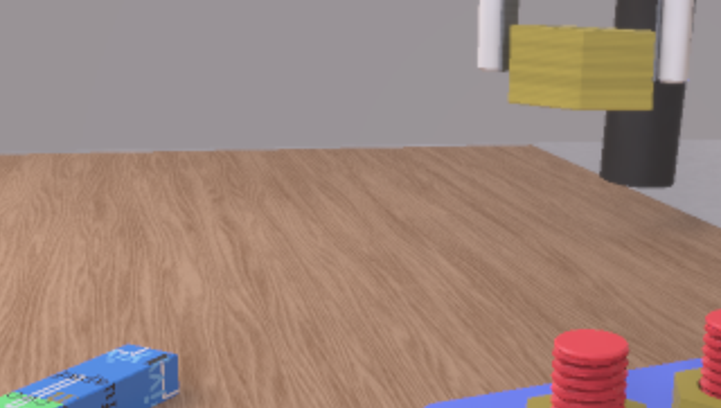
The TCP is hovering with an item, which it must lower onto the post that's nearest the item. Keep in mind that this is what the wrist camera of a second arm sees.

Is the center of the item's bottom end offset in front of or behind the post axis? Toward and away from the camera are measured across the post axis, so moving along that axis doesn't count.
In front
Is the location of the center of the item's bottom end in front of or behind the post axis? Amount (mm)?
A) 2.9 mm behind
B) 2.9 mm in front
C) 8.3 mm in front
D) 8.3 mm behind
C
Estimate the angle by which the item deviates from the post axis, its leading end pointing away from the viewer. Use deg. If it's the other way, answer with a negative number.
-1
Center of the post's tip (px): (591, 341)
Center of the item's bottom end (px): (580, 102)
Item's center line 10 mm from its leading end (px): (582, 59)
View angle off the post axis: 70°
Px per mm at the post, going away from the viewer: 1.4
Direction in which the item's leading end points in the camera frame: [-0.05, 0.98, 0.21]
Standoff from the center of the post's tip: 61.4 mm
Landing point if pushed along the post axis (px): (566, 351)
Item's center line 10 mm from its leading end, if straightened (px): (582, 59)
